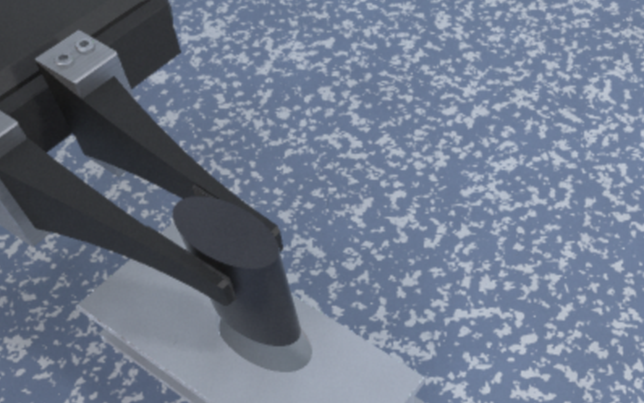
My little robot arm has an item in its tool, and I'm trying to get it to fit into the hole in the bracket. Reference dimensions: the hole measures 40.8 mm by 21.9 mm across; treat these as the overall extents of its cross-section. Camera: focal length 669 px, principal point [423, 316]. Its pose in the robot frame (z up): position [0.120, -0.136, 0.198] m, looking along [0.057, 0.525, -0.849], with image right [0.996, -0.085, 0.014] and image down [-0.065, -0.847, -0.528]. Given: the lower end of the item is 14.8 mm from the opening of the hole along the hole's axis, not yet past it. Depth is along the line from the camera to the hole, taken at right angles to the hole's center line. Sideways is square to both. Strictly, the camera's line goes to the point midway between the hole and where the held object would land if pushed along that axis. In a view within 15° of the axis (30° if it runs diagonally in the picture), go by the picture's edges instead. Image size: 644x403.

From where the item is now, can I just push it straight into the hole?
Yes. It's lined up and straight, so guide it straight in.
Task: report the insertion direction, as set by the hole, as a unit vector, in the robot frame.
[0.00, 0.00, -1.00]
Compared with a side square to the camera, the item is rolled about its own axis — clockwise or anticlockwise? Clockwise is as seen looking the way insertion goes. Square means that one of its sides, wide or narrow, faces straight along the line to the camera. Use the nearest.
Anticlockwise
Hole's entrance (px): [263, 334]
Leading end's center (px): [255, 312]
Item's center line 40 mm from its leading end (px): [227, 238]
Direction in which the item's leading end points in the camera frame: [-0.01, 0.53, 0.85]
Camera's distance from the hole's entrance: 24.4 cm
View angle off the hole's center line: 33 deg
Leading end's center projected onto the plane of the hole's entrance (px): [263, 335]
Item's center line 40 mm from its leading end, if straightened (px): [227, 238]
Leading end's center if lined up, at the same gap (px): [254, 312]
